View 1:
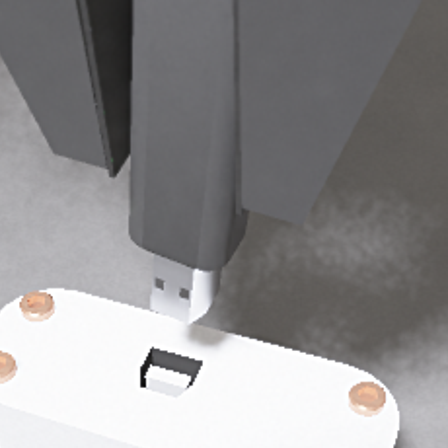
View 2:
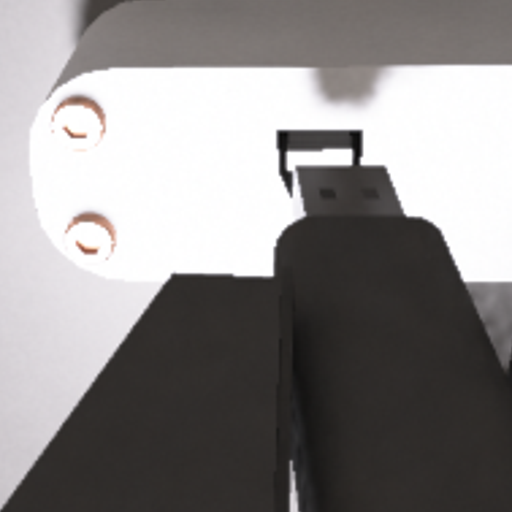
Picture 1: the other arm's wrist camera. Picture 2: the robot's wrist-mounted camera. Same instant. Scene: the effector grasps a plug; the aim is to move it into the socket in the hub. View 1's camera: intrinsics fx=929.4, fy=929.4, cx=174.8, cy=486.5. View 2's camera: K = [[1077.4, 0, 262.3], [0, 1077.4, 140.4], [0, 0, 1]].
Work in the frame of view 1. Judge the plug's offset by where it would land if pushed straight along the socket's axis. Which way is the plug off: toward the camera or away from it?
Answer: Away from the camera, 1.8 mm.
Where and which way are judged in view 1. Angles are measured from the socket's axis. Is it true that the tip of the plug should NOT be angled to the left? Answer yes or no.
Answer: yes
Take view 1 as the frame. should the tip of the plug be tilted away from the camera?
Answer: no
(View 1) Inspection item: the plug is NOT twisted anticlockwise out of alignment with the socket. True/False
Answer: True
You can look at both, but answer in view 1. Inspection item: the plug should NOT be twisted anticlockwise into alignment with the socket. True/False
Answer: False
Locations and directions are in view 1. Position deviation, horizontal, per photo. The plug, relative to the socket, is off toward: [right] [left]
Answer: Right
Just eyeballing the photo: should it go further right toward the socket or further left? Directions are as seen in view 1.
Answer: It should go further left.
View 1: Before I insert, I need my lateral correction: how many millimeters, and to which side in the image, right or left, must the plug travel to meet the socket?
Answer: 2.4 mm, left
